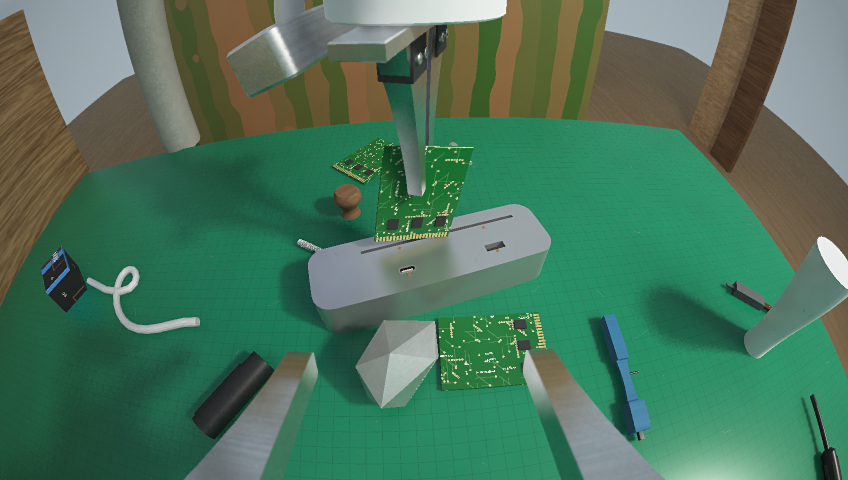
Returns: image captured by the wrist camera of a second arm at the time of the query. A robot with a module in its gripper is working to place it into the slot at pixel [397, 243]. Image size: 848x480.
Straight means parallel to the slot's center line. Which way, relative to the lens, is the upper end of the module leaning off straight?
Away from the lens
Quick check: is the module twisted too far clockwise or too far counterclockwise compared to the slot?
clockwise
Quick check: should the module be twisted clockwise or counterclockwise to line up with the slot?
counterclockwise
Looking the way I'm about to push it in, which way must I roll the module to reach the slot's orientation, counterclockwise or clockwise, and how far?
Counterclockwise, 2.2°.
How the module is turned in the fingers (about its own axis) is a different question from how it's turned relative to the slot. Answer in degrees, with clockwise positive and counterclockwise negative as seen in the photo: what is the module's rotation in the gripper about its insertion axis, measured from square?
-31.3°
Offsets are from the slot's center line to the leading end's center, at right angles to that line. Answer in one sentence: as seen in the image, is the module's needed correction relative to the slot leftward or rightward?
Its needed correction is leftward.
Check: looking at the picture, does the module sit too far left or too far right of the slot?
Too far right
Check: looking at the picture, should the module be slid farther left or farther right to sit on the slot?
Farther left
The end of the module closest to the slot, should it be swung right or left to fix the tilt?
It should be swung right.
